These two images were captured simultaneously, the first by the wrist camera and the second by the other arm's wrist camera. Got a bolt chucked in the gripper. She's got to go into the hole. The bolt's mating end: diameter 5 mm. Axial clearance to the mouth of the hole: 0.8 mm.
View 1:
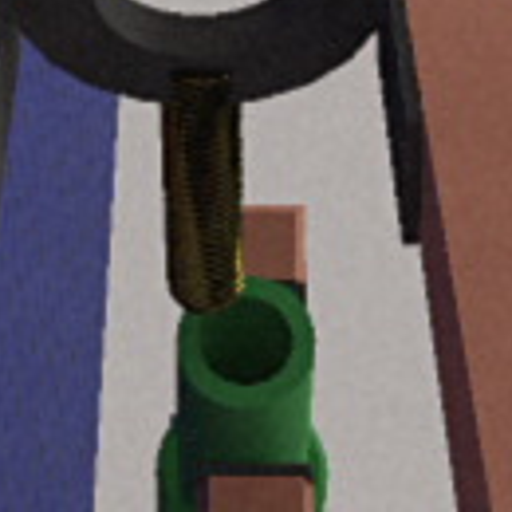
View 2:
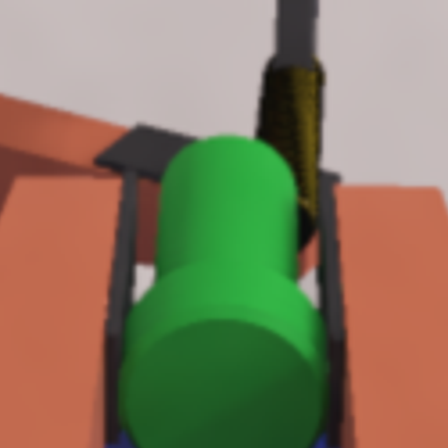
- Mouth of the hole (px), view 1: [245, 340]
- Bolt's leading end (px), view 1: [204, 282]
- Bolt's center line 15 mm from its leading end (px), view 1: [201, 144]
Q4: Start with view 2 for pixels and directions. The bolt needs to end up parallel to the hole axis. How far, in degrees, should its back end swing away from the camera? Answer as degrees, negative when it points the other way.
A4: -1
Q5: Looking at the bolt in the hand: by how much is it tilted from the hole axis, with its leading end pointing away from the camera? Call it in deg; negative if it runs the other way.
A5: -1
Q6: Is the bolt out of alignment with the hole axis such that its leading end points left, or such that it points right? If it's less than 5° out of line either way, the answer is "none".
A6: none
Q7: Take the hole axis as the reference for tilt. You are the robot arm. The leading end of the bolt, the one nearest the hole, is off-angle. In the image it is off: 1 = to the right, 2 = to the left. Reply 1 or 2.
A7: 2
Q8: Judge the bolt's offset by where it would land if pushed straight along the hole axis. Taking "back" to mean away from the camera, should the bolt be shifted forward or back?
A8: forward
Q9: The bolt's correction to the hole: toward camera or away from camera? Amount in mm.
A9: Toward camera, 3 mm.
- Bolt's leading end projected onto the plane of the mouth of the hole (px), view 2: [280, 232]
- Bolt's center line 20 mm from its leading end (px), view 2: [291, 99]
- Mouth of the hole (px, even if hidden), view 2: [227, 195]
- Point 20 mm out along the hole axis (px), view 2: [230, 67]
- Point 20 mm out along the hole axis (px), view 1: [251, 172]
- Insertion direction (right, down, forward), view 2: [-0.02, 0.30, -0.96]
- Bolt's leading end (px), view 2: [280, 226]
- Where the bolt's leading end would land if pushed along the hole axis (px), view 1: [204, 288]
